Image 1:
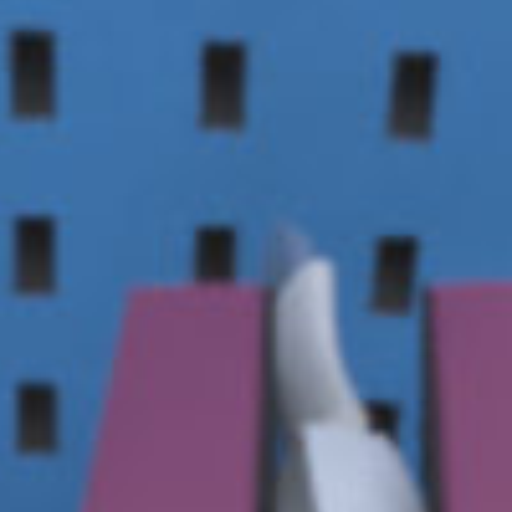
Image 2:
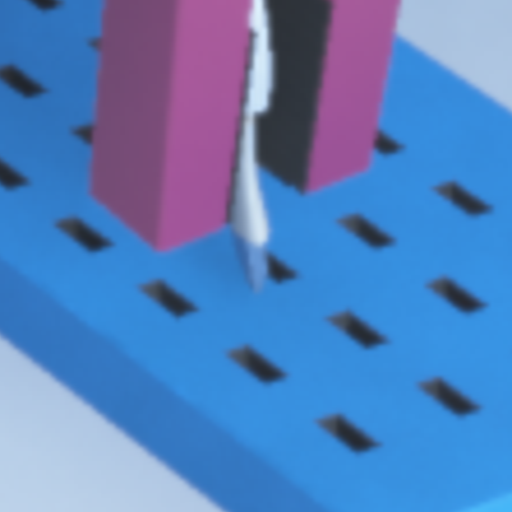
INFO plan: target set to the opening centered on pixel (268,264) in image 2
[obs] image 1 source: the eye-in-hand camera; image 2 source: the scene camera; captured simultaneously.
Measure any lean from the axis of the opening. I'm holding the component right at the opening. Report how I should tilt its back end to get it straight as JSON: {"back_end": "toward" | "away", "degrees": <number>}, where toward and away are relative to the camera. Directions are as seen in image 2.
{"back_end": "away", "degrees": 5}
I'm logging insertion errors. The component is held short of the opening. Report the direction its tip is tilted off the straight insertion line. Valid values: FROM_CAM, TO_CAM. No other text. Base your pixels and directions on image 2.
FROM_CAM
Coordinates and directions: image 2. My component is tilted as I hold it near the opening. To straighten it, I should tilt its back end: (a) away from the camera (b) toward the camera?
a
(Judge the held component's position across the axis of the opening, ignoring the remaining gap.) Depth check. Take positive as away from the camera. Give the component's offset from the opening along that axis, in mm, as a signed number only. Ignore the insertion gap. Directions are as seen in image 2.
-4.8
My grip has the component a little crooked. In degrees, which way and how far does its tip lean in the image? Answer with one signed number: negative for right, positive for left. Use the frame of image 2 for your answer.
-7°
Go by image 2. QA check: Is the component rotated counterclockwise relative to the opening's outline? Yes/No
No
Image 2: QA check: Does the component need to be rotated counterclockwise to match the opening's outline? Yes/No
Yes
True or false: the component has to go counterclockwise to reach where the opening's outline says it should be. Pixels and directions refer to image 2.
True.
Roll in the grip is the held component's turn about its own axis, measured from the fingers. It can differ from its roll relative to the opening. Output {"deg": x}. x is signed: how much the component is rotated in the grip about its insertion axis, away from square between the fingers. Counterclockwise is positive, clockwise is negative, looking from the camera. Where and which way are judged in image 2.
{"deg": -22}
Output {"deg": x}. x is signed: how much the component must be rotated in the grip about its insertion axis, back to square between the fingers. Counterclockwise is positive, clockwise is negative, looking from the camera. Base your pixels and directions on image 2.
{"deg": 22}
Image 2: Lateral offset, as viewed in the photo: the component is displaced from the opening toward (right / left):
Left
